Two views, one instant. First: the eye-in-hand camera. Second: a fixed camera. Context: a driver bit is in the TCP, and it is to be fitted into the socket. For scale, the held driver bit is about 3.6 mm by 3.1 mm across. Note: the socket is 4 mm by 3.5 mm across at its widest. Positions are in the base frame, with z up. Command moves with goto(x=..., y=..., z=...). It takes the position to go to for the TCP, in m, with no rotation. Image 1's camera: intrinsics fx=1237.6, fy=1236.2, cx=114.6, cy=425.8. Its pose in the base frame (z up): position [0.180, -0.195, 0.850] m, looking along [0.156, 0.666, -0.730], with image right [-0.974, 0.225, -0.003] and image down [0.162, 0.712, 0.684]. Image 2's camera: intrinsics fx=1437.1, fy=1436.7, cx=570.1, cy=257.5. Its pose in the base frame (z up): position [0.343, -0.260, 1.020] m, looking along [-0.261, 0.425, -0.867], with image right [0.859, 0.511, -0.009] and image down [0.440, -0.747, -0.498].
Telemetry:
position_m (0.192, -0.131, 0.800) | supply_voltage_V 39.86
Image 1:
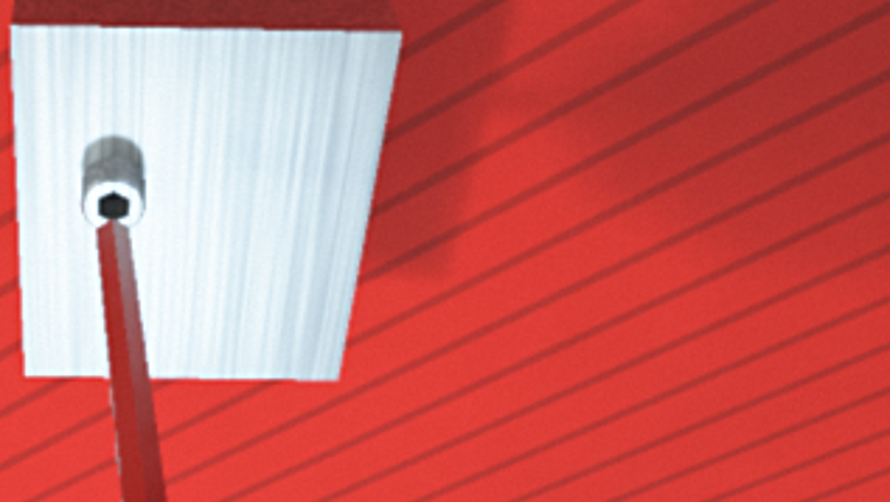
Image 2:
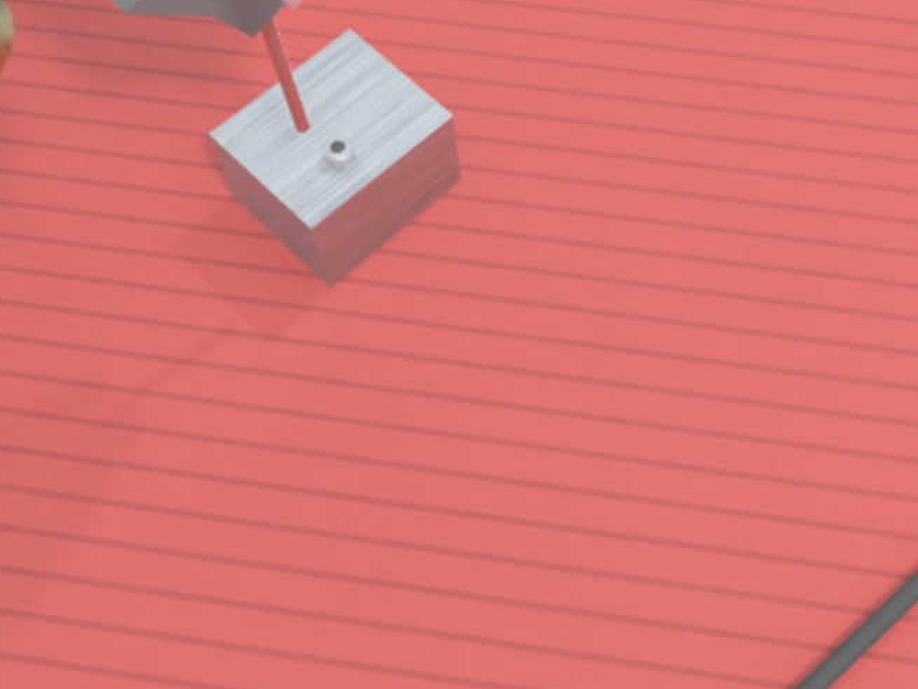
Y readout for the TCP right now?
-0.131 m
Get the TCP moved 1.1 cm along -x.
goto(x=0.181, y=-0.131, z=0.800)
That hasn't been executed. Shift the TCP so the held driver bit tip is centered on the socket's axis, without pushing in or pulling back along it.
goto(x=0.194, y=-0.124, z=0.800)
